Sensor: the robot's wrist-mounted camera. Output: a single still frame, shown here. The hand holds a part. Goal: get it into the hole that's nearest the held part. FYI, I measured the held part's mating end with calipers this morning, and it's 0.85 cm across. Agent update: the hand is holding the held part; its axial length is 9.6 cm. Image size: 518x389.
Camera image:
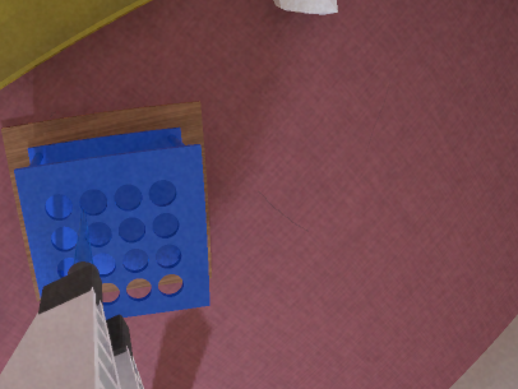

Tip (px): [83, 211]
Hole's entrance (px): [93, 202]
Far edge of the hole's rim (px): [93, 215]
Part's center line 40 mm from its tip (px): [83, 256]
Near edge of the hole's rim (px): [93, 189]
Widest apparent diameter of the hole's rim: 28 px
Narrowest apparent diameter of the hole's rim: 27 px
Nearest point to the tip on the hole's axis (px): [93, 204]
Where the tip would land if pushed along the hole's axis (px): [83, 208]
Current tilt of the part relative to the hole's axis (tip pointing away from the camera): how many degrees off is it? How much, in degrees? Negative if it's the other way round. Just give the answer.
-8
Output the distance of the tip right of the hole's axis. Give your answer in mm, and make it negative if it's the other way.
-4.6
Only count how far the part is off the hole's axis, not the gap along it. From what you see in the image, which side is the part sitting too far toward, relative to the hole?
The left
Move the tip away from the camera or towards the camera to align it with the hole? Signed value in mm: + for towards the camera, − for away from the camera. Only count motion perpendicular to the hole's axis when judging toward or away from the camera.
+3.0
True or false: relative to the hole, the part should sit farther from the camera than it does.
False
